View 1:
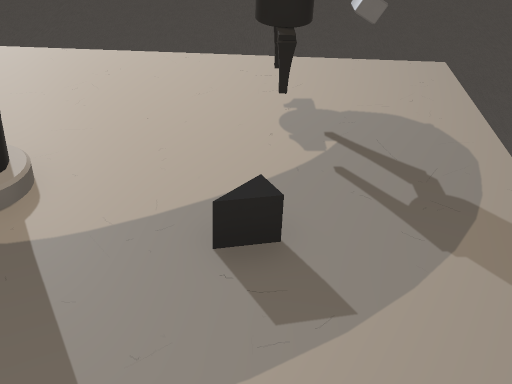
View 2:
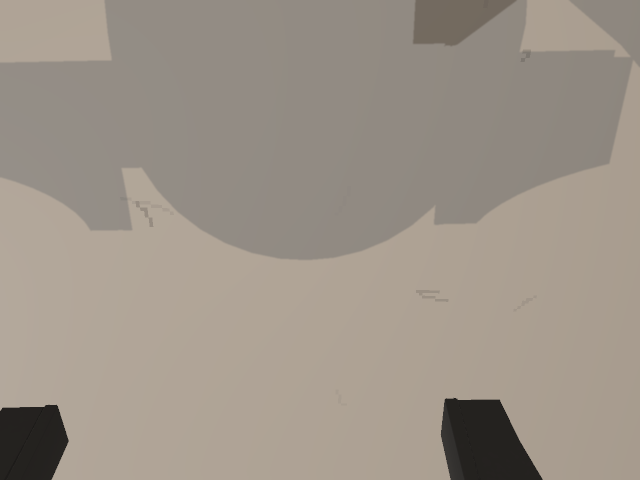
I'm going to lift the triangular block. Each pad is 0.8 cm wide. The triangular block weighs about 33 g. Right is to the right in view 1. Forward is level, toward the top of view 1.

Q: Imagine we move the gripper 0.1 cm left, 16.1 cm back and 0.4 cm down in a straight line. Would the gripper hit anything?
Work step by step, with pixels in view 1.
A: Path of the gripper's tip: (280, 79) to (285, 160)
Height above the table: 4.6 cm to 4.2 cm
Nothing is in the way.
Answer: No.
